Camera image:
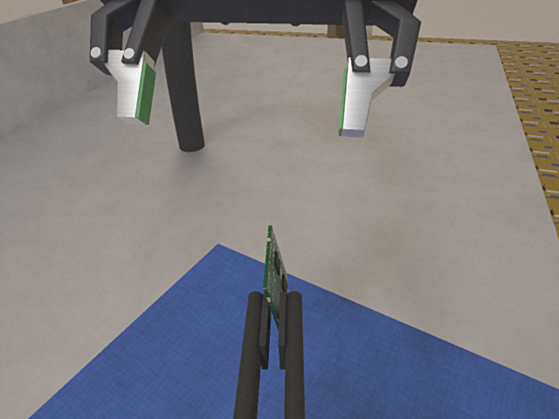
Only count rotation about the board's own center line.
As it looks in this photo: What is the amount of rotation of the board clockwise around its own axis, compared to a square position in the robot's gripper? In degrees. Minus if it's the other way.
-11

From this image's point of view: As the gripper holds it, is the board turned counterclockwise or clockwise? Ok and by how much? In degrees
counterclockwise, 11°
